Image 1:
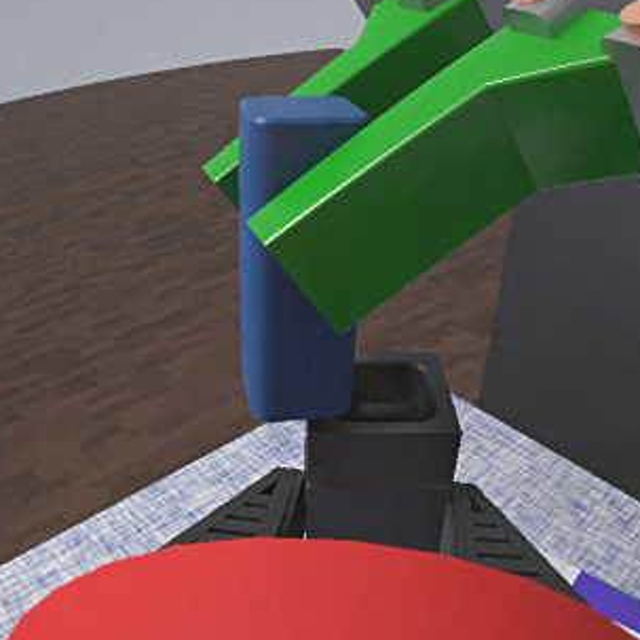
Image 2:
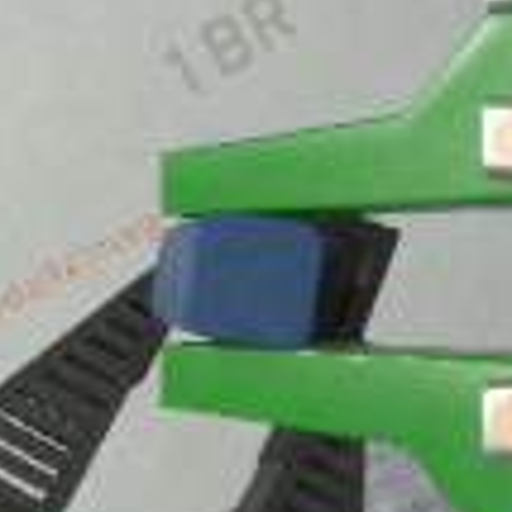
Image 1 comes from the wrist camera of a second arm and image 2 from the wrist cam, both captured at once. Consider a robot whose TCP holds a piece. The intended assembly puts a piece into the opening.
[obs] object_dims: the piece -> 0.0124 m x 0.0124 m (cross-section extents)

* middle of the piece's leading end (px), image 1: [295, 393]
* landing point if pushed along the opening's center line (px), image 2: [203, 279]
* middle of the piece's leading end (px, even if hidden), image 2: [205, 279]
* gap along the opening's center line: 2.2 mm
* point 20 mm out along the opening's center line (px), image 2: [339, 276]
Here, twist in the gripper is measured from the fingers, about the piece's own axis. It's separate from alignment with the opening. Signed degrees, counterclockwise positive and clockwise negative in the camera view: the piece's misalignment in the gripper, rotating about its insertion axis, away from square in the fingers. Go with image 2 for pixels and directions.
-9°
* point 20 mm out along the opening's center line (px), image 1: [392, 251]
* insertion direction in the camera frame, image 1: [-0.06, 0.84, 0.53]
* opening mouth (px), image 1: [379, 388]
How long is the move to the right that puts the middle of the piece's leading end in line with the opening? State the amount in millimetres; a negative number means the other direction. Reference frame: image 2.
12.1
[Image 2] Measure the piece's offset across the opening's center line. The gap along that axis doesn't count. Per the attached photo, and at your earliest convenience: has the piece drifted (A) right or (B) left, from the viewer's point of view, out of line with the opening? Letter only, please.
B
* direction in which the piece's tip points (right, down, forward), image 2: [0.04, 0.00, 1.00]
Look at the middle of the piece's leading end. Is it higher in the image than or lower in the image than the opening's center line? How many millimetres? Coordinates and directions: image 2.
0.3 mm lower
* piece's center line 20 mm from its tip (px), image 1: [298, 246]
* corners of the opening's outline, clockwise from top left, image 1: [325, 360], [423, 361], [439, 420], [328, 419]
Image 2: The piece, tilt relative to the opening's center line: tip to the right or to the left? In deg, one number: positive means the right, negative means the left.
0
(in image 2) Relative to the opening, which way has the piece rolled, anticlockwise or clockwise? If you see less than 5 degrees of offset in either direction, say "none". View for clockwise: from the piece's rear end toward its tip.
anticlockwise
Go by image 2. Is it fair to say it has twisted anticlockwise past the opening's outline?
Yes
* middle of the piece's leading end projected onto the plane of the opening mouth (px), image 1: [295, 407]
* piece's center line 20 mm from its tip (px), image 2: [229, 279]
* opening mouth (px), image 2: [301, 276]
